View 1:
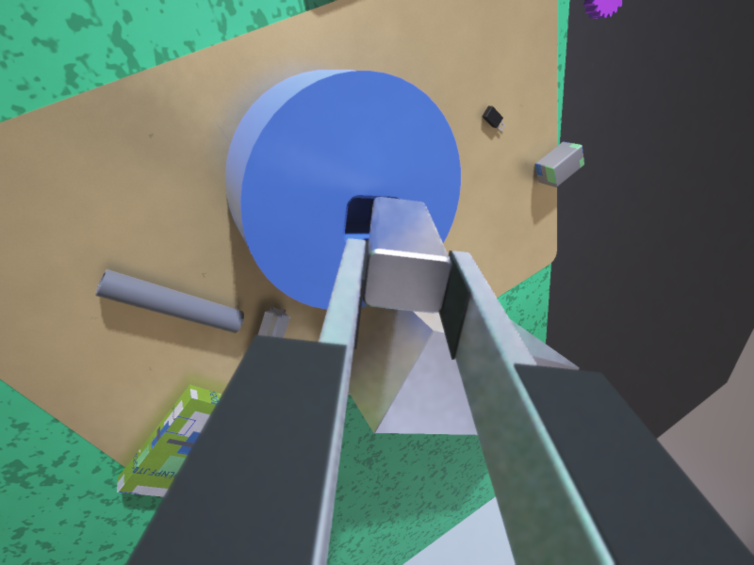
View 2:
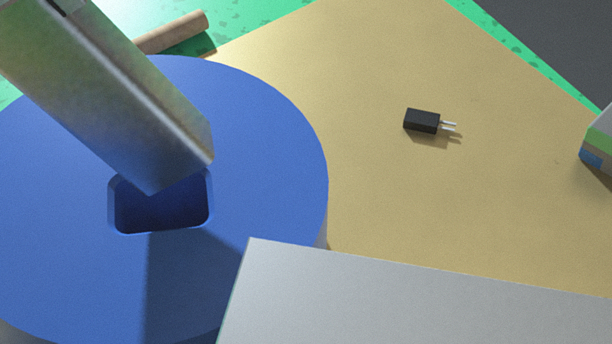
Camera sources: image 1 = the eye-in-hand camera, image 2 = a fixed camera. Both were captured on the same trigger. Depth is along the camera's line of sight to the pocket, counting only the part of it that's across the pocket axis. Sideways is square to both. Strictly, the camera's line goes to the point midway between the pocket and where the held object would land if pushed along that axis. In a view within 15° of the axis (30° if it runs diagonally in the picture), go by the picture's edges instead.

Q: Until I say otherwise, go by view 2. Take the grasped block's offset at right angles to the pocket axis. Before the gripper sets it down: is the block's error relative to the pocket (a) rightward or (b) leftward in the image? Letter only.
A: a

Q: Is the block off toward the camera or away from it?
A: away

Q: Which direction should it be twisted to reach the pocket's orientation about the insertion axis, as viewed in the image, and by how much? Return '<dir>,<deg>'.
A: clockwise,2.4

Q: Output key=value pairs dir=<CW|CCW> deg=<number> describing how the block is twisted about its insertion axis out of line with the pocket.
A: dir=CCW deg=2.4

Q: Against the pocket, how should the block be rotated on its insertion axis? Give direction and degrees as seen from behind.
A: Clockwise 2.4°

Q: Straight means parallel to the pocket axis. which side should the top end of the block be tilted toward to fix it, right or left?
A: right
